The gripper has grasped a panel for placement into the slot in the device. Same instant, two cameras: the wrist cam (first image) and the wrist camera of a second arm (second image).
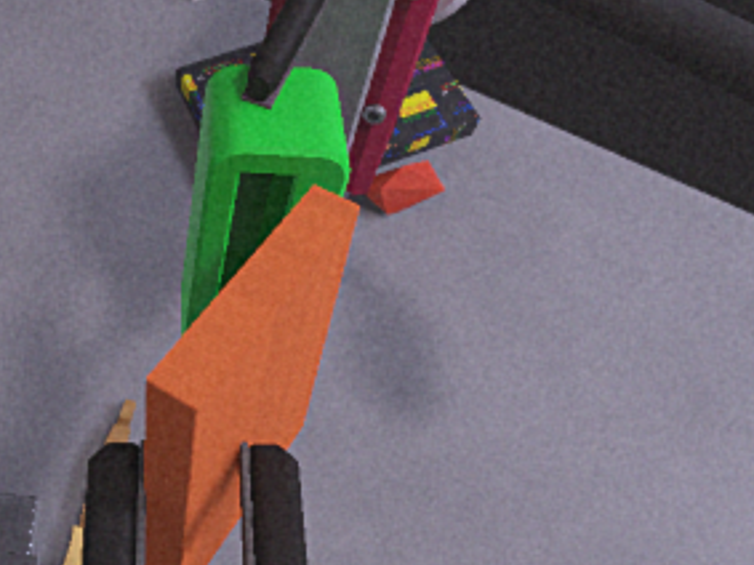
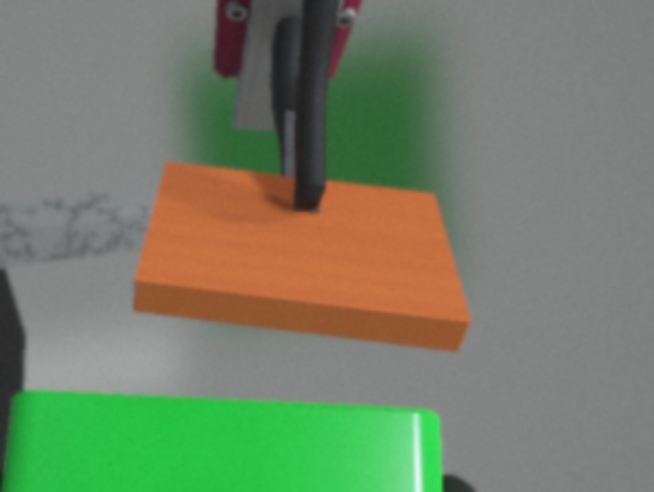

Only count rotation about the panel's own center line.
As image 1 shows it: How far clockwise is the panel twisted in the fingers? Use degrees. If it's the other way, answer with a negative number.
+2

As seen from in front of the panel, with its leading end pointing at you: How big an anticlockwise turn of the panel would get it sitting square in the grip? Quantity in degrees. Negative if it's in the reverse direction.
-2

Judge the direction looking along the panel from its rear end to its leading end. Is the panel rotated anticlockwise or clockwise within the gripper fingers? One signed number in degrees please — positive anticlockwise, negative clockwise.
-2

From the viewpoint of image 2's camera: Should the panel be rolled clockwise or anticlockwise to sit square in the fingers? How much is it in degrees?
Clockwise, 2°
